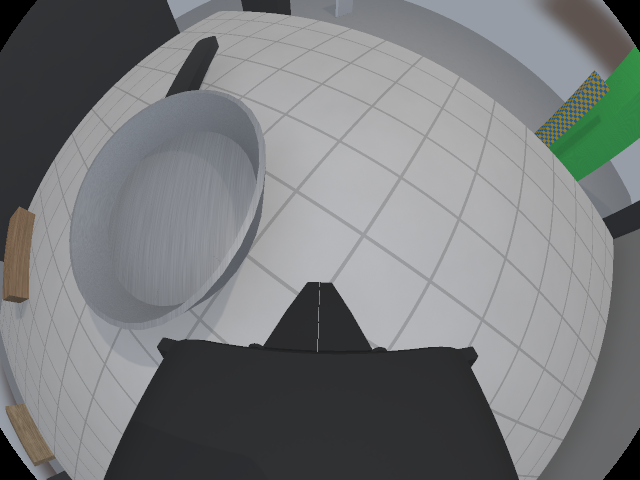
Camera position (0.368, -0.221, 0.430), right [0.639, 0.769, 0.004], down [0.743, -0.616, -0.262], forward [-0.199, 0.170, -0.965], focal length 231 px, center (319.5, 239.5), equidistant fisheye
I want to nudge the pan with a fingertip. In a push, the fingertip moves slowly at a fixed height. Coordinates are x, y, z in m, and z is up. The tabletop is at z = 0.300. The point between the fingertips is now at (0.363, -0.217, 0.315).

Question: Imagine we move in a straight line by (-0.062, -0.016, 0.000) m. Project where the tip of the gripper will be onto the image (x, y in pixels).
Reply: (226, 217)

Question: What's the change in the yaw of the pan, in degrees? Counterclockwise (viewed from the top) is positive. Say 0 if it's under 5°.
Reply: 0
